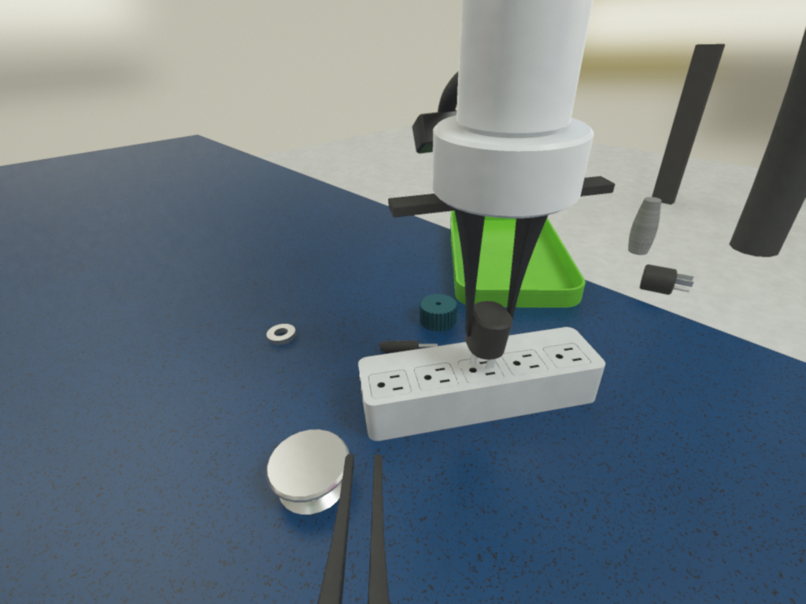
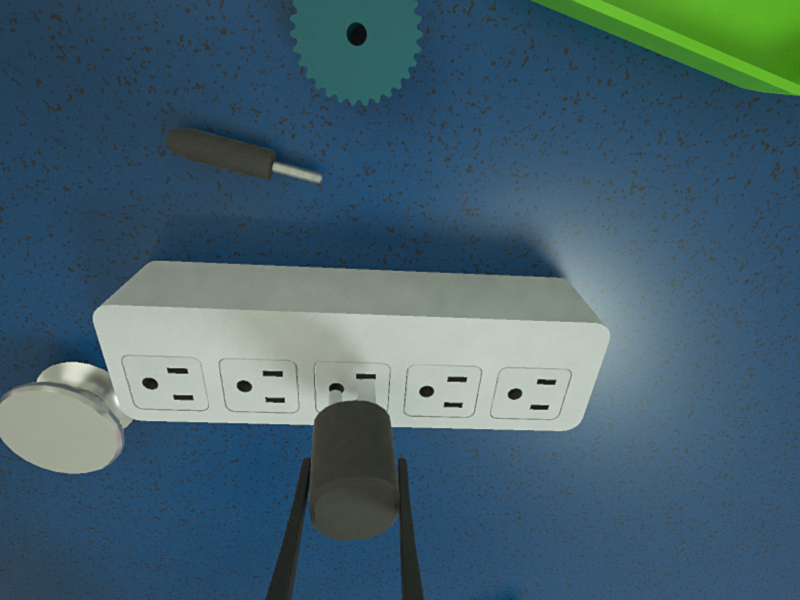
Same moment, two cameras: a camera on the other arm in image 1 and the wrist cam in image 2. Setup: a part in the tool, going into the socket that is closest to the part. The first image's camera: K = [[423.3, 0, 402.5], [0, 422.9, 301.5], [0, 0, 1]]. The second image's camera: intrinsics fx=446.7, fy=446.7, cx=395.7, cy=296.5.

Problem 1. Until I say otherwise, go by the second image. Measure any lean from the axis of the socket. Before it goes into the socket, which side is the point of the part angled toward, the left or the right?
It's angled toward the left.

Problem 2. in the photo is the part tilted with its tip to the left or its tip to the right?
left

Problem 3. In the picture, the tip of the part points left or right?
left

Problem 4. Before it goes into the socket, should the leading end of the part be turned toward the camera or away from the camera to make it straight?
away

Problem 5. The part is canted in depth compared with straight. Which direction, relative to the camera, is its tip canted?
Toward the camera

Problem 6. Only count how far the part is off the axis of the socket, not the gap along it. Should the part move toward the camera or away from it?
away

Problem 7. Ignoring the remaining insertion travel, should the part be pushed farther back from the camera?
Yes.
